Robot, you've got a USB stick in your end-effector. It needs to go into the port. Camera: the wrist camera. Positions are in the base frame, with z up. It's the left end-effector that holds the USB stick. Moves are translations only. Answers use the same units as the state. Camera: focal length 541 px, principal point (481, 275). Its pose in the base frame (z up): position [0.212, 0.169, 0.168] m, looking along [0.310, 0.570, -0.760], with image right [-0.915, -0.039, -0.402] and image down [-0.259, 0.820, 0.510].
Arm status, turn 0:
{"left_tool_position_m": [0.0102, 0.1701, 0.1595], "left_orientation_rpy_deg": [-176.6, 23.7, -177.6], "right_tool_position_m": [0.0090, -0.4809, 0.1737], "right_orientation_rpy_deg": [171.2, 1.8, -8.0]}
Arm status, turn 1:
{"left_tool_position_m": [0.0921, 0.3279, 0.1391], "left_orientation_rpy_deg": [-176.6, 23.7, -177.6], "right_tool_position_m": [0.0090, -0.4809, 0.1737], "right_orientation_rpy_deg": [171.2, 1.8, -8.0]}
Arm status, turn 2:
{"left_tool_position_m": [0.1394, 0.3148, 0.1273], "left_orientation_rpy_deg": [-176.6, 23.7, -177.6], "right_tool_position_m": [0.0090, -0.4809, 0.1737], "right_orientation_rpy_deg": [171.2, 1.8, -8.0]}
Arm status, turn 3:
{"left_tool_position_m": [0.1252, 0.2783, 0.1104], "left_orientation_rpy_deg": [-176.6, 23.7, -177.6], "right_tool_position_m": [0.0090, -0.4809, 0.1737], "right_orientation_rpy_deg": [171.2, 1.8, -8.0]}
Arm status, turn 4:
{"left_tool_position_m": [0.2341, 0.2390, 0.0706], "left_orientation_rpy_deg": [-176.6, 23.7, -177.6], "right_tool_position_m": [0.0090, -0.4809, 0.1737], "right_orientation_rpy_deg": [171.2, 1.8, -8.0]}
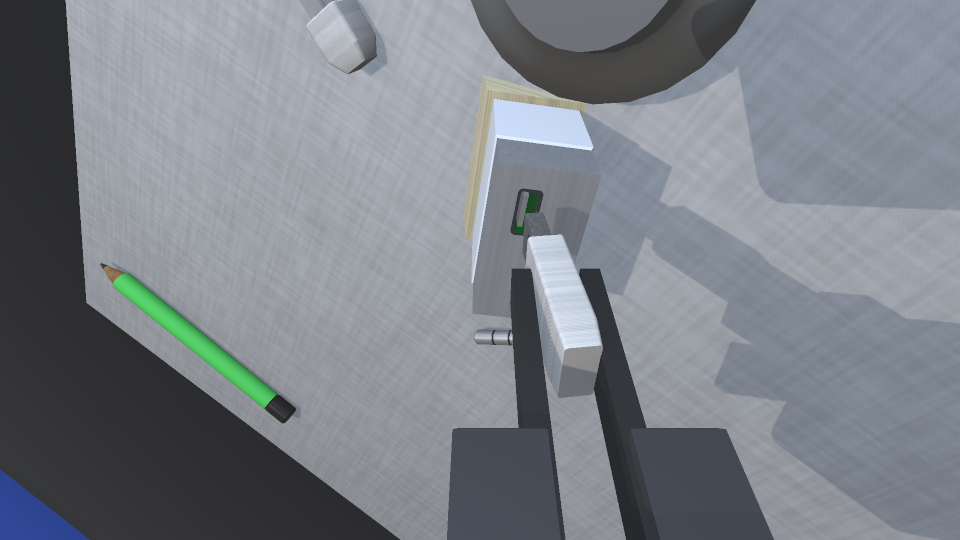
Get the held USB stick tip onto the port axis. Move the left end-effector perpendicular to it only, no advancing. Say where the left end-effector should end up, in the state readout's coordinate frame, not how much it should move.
[0.2349, 0.2390, 0.0710]
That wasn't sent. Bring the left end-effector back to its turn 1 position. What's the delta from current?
[-0.1420, 0.0889, 0.0685]
